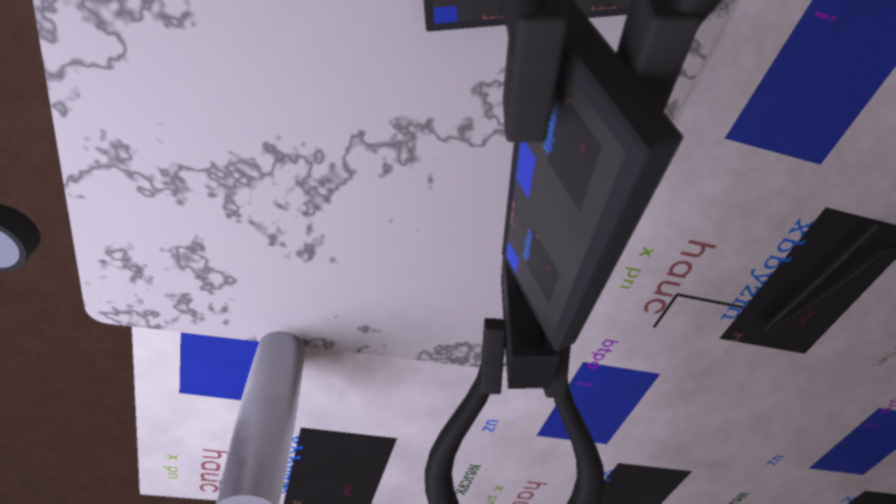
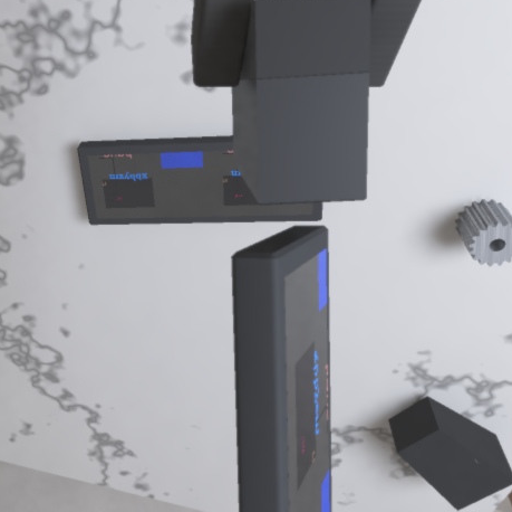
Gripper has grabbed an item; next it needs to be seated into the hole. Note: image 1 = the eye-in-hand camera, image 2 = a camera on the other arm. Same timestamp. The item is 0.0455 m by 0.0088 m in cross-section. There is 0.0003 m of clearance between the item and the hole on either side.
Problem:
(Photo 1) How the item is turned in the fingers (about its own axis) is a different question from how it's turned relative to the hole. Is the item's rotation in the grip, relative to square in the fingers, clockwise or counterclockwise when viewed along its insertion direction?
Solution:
Counterclockwise
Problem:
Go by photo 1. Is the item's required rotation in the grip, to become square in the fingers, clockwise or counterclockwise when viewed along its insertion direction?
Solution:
Clockwise
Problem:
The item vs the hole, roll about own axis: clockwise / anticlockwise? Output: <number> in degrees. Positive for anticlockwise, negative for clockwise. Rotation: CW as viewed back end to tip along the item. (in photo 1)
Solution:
24
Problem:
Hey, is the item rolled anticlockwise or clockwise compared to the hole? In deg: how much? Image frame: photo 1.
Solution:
anticlockwise, 24°
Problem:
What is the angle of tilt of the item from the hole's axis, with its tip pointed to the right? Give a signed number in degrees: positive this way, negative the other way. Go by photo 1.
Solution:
-2
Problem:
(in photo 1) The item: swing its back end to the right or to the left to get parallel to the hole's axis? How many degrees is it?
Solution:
left, 2°
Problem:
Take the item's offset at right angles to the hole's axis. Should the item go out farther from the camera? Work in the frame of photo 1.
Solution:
Yes
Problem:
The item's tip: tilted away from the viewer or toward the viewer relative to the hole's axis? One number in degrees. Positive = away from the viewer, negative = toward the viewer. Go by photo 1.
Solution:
7
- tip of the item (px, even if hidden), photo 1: [536, 296]
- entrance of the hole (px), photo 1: [529, 294]
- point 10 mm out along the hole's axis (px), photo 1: [531, 281]
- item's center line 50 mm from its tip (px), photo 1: [553, 233]
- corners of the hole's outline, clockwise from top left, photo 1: [514, 248], [536, 247], [546, 346], [522, 346]
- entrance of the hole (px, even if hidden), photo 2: [286, 179]
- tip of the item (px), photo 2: [286, 236]
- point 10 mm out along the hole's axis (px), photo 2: [287, 224]
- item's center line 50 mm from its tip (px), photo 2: [290, 465]
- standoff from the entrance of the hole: 1.10 cm
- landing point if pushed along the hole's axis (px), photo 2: [285, 184]
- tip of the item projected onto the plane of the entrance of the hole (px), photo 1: [534, 309]
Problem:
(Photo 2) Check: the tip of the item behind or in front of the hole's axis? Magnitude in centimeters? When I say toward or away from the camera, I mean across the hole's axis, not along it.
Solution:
in front, 0.72 cm
